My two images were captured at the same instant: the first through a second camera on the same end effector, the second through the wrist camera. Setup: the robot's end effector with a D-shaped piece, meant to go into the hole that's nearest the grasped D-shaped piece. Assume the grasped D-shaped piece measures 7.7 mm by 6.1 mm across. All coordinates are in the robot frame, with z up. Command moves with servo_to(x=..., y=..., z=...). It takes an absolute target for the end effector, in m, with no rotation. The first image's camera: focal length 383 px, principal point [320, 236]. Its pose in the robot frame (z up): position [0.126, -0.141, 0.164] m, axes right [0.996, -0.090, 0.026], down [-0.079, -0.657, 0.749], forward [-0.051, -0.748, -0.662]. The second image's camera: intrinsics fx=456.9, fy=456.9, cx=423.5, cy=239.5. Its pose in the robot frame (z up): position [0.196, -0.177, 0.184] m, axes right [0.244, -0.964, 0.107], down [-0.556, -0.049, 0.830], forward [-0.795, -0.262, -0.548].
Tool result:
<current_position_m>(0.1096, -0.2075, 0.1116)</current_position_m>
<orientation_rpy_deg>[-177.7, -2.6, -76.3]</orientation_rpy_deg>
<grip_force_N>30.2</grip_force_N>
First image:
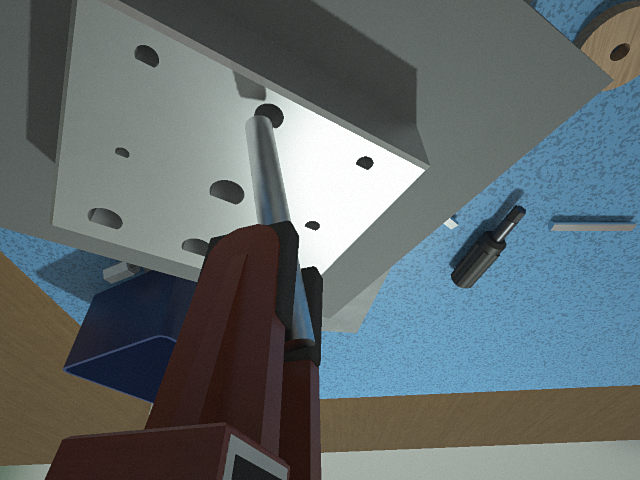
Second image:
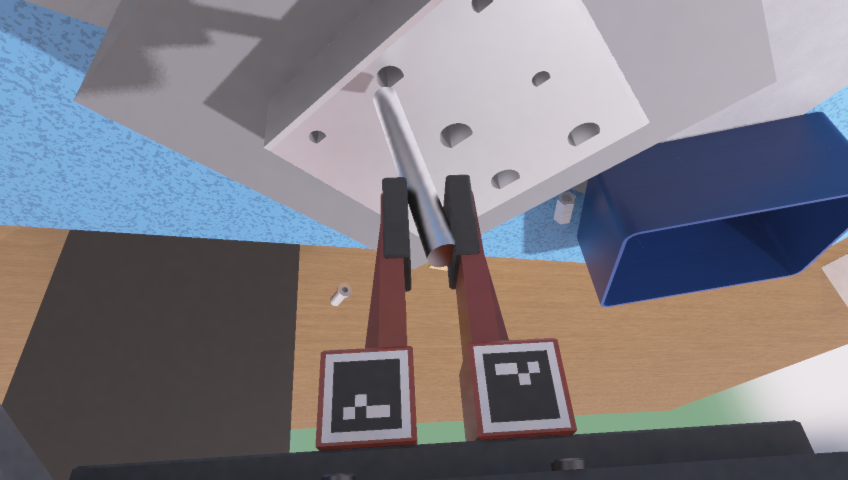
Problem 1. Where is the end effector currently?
(0.1096, -0.2075, 0.1116)
